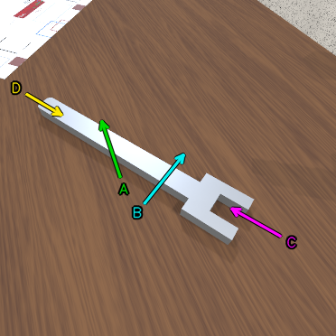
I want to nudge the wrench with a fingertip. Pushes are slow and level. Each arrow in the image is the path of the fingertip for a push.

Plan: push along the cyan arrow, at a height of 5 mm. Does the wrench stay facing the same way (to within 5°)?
No.
